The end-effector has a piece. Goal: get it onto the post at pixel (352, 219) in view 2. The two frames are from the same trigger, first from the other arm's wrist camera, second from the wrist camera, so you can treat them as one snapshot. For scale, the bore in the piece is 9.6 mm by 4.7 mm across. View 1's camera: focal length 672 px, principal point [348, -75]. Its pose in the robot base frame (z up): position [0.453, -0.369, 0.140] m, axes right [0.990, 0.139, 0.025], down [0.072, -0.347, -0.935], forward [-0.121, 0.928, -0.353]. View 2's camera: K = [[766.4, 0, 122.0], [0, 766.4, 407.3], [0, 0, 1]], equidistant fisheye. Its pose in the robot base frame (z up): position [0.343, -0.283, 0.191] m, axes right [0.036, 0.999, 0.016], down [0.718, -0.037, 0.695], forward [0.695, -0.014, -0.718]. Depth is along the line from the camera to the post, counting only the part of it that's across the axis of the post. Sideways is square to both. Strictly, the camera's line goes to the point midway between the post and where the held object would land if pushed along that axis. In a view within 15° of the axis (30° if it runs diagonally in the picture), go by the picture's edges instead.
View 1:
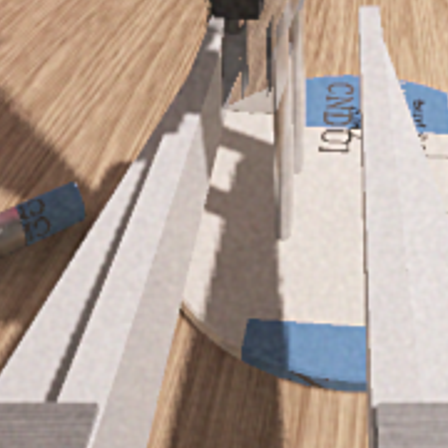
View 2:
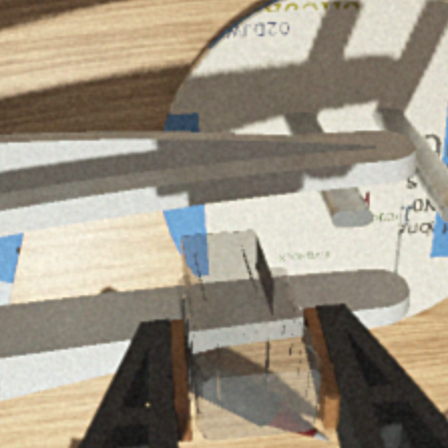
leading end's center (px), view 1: [257, 91]
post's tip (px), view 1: [282, 51]
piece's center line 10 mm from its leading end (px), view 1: [256, 43]
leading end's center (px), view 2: [218, 252]
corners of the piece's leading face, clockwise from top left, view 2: [180, 234], [256, 228], [255, 270], [182, 276]
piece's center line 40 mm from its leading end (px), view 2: [257, 393]
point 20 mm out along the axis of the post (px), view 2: [379, 273]
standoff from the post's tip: 9.1 mm
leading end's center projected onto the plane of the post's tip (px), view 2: [213, 229]
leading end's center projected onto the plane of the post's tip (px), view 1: [258, 131]
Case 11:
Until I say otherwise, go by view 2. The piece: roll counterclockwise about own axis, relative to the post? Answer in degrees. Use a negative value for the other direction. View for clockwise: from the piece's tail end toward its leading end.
-2
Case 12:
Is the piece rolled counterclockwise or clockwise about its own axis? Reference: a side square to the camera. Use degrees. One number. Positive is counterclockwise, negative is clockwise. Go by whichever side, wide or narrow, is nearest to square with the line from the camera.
-13
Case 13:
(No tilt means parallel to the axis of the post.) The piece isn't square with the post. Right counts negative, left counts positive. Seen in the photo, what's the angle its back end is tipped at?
-2°
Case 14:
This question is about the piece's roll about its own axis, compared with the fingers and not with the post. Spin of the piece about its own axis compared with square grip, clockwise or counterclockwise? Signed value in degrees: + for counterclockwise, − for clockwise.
-3
